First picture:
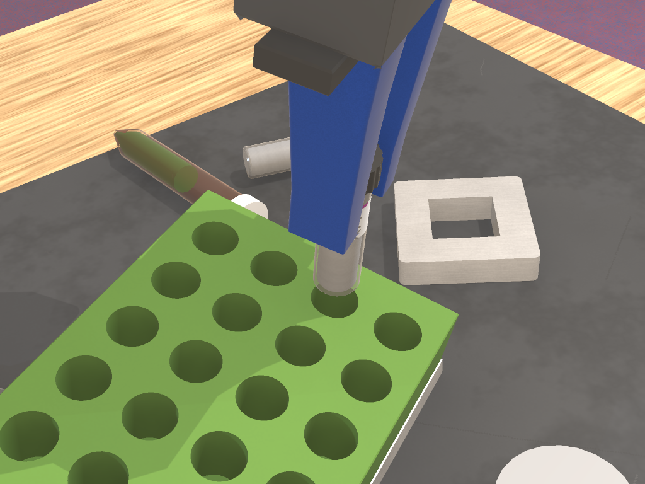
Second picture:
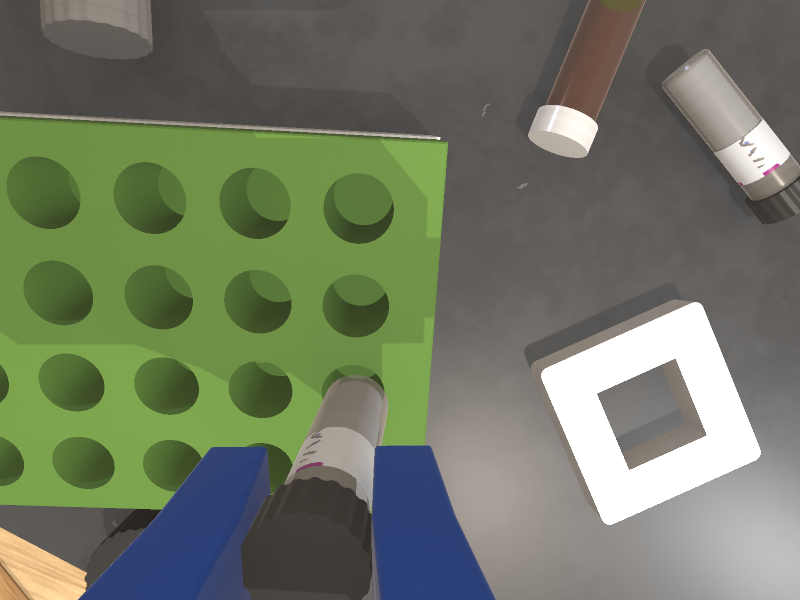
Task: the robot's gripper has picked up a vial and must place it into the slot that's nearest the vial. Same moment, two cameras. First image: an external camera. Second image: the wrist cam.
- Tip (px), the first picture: (336, 279)
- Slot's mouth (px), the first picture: (334, 299)
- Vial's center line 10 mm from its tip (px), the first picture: (338, 259)
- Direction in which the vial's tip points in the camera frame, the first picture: [-0.05, 0.67, 0.74]
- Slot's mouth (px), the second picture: (353, 393)
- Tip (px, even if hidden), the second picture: (356, 402)
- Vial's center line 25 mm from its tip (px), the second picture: (339, 458)
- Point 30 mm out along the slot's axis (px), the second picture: (343, 465)
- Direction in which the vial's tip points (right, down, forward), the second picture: [0.06, -0.24, 0.97]
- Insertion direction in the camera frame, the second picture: [-0.02, -0.31, 0.95]
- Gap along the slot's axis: 7 mm
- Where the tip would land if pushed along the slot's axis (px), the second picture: (358, 388)
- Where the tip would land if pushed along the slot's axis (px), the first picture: (332, 294)
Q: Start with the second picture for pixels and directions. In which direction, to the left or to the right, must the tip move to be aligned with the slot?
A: Left
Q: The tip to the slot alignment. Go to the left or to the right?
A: Left
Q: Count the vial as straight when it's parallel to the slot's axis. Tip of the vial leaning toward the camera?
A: No
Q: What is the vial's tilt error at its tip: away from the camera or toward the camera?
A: The tip is off by 3.4° away from the camera.
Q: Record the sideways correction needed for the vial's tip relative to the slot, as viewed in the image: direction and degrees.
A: Left, 4.9°
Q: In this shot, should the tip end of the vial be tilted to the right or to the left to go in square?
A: It should be tilted to the left.
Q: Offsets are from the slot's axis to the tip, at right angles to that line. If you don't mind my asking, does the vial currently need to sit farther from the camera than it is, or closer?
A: farther
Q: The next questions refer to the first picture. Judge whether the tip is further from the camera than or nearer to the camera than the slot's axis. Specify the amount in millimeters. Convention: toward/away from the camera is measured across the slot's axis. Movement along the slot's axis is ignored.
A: 2 mm further
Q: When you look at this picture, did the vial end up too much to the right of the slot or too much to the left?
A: left
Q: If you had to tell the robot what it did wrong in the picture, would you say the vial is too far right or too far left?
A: I'd say it's too far left.
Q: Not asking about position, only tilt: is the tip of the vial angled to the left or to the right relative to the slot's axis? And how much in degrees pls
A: 4.9 degrees right
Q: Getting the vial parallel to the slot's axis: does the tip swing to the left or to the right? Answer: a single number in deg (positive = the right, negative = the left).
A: -4.9
